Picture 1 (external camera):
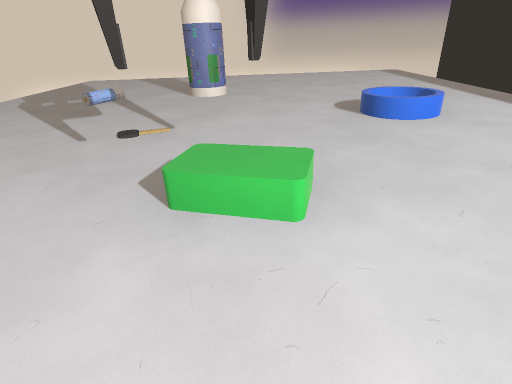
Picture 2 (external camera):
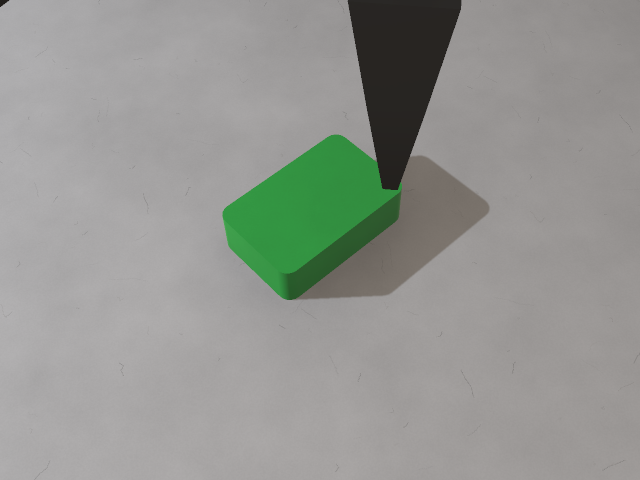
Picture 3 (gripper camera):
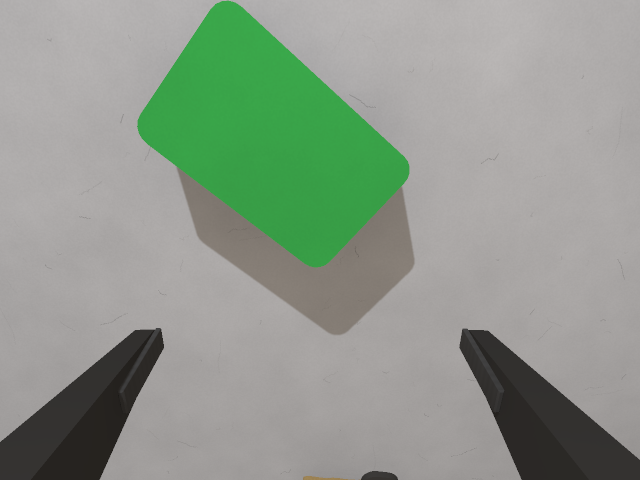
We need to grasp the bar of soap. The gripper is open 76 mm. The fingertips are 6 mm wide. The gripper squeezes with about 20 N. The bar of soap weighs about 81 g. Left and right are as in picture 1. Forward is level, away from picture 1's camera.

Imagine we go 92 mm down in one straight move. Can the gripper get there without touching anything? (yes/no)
no
